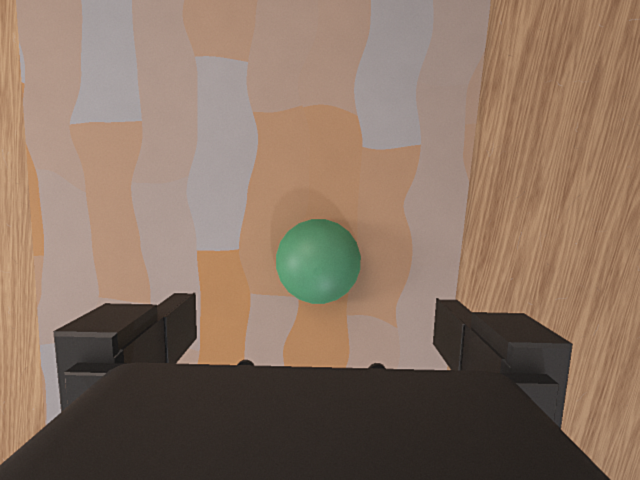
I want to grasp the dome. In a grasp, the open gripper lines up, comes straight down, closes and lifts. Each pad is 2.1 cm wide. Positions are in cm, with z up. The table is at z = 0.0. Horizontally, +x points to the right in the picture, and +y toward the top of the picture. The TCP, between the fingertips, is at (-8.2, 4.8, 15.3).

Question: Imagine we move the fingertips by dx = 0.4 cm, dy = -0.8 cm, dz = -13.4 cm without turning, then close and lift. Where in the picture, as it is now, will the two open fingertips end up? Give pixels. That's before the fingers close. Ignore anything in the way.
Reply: (259, 264) and (386, 267)

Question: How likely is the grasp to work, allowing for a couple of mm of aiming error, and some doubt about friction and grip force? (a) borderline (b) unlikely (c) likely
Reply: a
